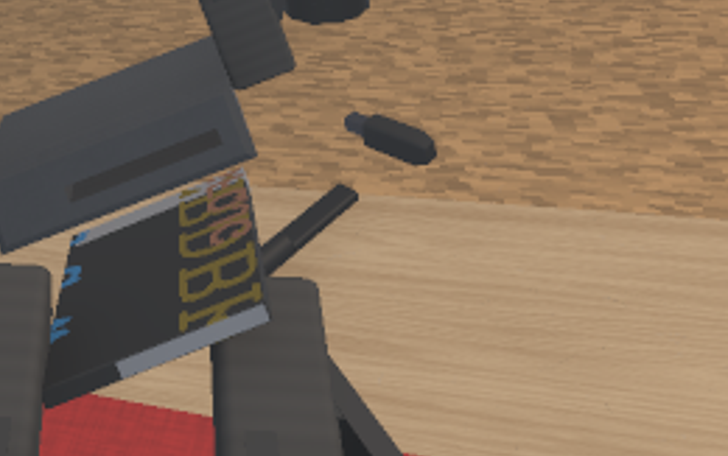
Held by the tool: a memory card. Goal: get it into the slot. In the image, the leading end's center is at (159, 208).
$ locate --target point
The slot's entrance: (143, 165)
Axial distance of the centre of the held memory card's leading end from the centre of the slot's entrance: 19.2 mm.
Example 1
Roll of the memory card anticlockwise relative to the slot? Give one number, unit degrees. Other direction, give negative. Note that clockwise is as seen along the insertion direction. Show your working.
Across its leading end, its midline runs from (75, 242) to (245, 173)
Matched to the slot, that would run from (74, 239) to (246, 177)
So it's rolled about 2° anticlockwise
=> +2
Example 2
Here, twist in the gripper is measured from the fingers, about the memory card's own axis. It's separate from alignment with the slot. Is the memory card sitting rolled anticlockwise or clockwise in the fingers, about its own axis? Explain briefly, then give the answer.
Across its leading end, its midline runs from (75, 242) to (245, 173)
Square in the fingers, that would run from (67, 202) to (253, 213)
So it's rolled about 25° anticlockwise
=> Anticlockwise
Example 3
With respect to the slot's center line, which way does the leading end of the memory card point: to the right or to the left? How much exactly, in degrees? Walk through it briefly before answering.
Leading end at (159, 208)
30 mm back along its center line: (154, 344)
If it were straight, that would be at (164, 322)
The difference has a component of 10.5 px to the left
At about 10.11 px/mm, that's 10.5 / 10.11 = 1.0 mm
Its rear end leans asin(1.0 / 30) = 2° that way, so its leading end points to the right
=> Right, 2°
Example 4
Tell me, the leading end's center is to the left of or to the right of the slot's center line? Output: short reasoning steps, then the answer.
Leading end at (159, 208), slot at (143, 165)
Gap along the axis ≈ 19.2 mm
Pushed straight in, it lands at (157, 159)
Its miss has a component of 14.7 px to the right
Scale that way ≈ 6.72 px/mm
Offset = 14.7 / 6.72 = 2.2 mm
=> Right
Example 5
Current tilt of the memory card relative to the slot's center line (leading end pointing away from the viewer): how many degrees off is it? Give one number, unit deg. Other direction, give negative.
-4
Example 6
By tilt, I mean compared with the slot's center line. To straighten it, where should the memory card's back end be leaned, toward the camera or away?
It should be leaned toward the camera.
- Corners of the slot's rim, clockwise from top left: (63, 187), (216, 128), (222, 144), (69, 203)
